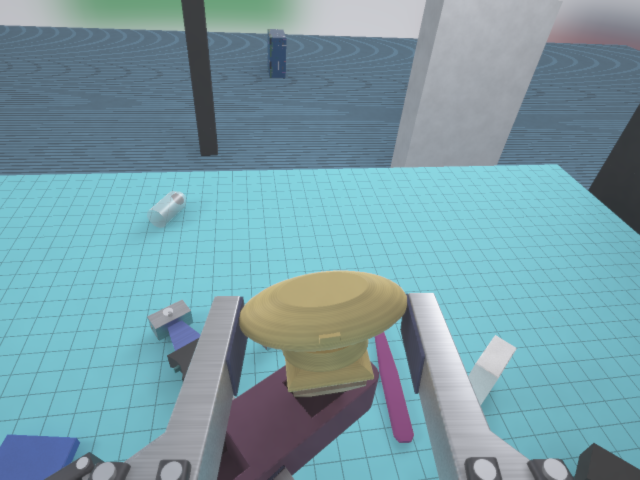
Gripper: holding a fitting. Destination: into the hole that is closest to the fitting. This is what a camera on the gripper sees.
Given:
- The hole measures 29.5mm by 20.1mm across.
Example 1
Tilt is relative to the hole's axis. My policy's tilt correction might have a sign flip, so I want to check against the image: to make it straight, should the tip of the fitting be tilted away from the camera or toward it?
The tip should be tilted toward the camera.
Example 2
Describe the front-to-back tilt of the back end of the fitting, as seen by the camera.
Leaning toward the camera
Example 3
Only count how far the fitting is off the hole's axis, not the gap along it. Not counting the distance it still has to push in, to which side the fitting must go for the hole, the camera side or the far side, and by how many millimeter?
To the far side, 2 mm.
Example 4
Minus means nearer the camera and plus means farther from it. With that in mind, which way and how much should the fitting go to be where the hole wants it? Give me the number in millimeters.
+2 mm
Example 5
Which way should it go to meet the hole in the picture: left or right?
Left
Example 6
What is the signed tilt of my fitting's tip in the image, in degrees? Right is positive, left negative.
4°
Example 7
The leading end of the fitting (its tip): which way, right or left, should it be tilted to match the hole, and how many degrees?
Left, 4°
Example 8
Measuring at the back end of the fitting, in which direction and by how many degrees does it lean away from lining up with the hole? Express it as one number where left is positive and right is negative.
+4°
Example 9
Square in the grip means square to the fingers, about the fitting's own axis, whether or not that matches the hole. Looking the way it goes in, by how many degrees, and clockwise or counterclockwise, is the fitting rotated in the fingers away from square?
It's rotated 8° counterclockwise away from square.
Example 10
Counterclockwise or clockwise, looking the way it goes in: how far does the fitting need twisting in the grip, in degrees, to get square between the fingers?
clockwise, 8 degrees
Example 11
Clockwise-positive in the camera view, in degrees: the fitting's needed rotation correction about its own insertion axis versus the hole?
-32°
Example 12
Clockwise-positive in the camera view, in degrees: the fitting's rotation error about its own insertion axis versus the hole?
32°
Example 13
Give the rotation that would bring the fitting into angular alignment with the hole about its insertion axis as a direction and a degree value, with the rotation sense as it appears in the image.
anticlockwise 32 deg
